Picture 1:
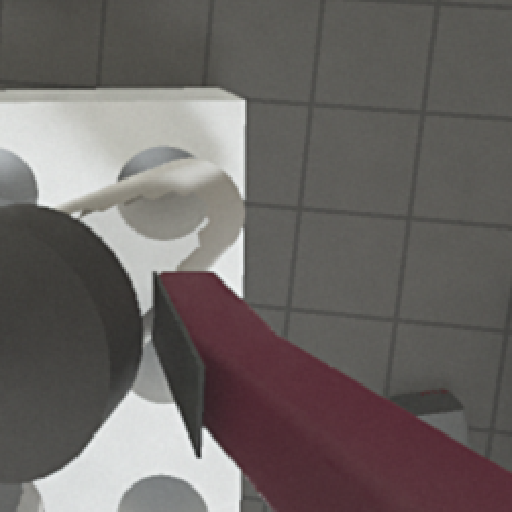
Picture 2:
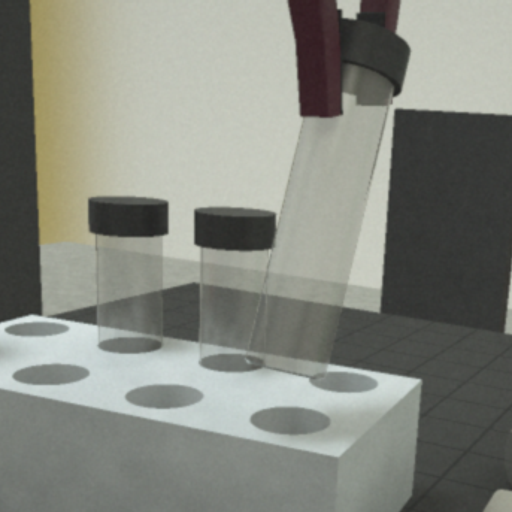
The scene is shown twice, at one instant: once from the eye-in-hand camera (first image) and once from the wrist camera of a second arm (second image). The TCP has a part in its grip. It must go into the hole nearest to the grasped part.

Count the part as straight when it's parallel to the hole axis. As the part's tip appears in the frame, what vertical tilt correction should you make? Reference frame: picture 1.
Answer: Tip tilted up
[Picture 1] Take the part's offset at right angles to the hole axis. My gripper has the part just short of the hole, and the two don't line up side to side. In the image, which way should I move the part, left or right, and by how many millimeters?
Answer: Left, 5.9 mm
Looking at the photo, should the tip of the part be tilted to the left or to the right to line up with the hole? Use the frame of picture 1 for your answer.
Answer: To the left.
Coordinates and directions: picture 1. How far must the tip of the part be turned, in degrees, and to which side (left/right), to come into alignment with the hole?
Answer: 19 degrees, left
